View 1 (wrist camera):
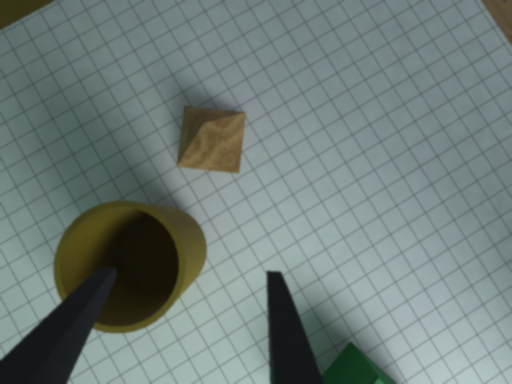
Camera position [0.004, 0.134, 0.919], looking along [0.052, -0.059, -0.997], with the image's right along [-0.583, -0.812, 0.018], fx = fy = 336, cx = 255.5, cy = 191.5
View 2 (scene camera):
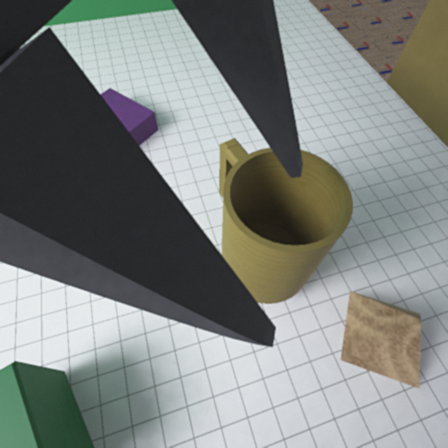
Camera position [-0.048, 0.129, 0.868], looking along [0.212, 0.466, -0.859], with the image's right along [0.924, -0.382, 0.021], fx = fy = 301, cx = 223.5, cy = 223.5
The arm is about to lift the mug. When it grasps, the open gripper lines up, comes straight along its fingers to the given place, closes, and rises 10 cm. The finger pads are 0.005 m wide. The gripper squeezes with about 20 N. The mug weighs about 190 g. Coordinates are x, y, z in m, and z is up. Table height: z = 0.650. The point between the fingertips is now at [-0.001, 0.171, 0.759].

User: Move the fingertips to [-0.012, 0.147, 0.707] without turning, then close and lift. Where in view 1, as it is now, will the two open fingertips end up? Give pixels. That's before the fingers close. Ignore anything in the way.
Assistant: [192, 249] and [304, 252]

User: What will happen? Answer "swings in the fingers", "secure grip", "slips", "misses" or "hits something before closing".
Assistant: hits something before closing

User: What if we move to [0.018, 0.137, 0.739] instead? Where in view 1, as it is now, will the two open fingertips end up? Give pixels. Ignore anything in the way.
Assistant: [163, 197] and [293, 201]

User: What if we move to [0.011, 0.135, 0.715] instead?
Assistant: [182, 207] and [298, 210]

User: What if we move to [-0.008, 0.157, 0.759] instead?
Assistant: [148, 265] and [298, 268]

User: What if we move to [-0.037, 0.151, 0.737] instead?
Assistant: [201, 298] and [333, 300]
